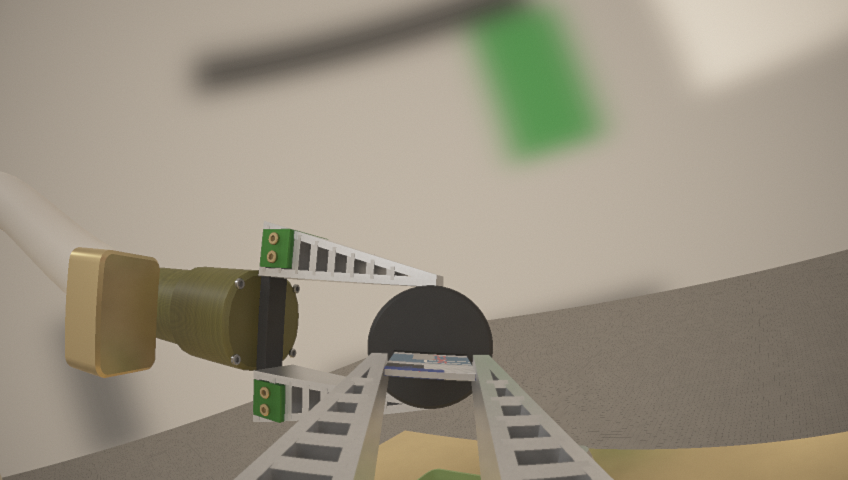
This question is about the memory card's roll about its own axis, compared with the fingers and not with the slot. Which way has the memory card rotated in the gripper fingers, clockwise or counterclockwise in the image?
Clockwise
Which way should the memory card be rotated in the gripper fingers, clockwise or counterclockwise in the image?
Counterclockwise
